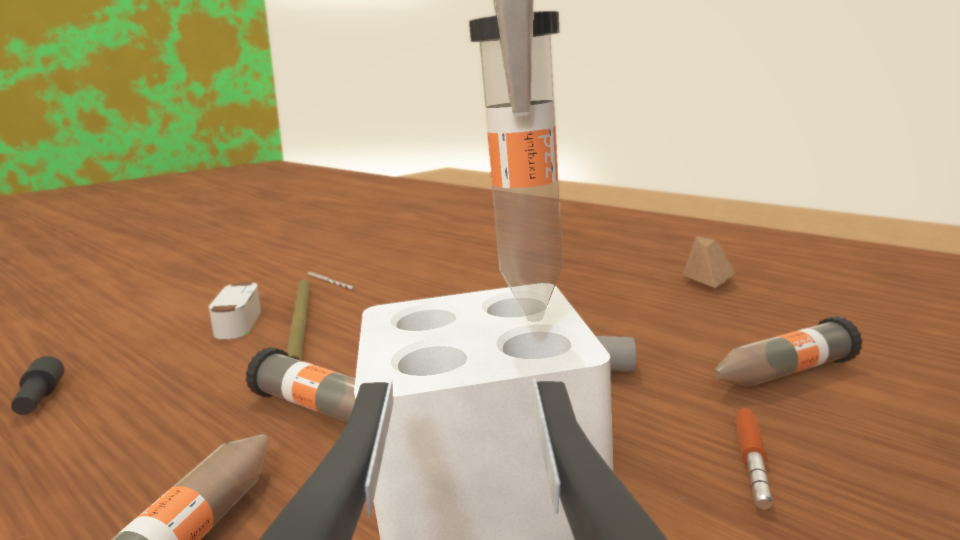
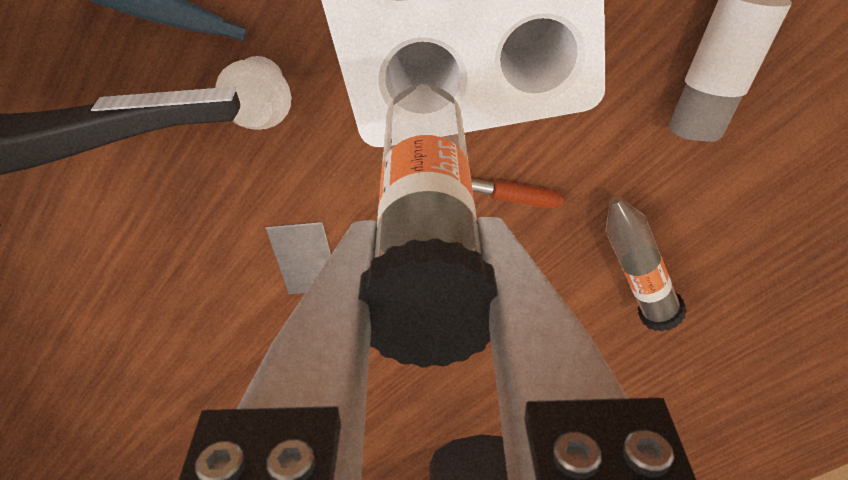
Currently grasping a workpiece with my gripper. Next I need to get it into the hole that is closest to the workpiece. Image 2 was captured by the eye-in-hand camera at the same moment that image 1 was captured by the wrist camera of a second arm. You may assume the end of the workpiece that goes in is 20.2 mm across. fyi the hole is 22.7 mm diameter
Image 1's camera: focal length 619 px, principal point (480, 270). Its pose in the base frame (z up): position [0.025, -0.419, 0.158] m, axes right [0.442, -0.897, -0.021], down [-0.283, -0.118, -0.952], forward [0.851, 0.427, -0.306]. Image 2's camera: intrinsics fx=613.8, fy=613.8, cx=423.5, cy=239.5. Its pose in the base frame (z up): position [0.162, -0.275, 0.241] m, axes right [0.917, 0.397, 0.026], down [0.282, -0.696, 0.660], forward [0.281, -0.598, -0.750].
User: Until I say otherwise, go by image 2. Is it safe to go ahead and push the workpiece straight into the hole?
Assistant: Yes. It's lined up and straight, so guide it straight in.
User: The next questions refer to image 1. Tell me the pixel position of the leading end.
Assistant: (534, 318)
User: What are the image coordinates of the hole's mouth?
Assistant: (536, 340)
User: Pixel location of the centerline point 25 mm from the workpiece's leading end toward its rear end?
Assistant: (529, 245)
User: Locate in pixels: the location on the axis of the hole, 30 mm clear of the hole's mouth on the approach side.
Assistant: (530, 254)
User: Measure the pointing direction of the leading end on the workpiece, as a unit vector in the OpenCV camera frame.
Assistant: [0.09, 0.94, 0.31]
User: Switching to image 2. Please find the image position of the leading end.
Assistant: (423, 92)
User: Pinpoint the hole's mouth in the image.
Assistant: (423, 81)
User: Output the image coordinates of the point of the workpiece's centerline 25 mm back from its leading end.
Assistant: (424, 133)
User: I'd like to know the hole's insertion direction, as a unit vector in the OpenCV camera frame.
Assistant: [-0.01, -0.60, 0.80]
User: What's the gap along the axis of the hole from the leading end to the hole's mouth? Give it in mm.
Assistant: 7.9 mm
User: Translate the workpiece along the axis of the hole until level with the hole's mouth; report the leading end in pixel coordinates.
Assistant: (423, 81)
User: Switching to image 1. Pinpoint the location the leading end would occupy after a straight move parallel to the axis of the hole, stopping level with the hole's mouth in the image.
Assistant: (536, 340)
